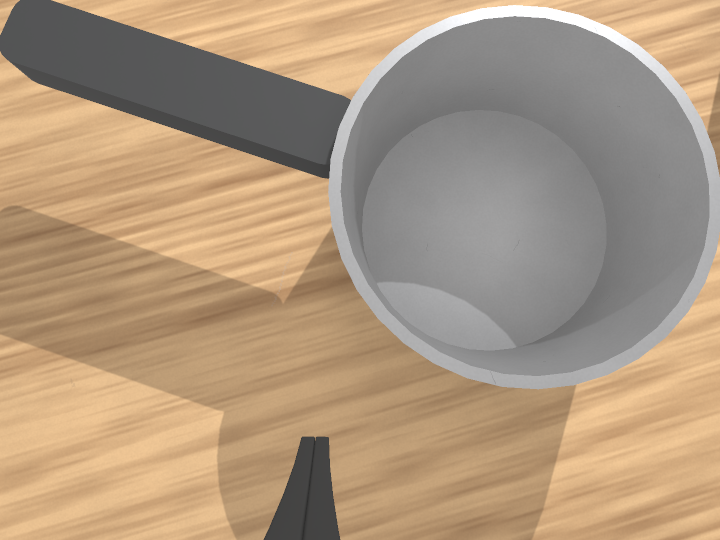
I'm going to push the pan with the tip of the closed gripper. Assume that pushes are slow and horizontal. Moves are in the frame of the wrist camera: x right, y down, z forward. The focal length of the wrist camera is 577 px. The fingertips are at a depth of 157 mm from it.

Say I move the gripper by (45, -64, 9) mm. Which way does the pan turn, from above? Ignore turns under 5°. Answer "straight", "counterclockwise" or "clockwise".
straight

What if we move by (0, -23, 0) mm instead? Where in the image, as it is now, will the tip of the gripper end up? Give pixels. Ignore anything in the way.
(315, 372)
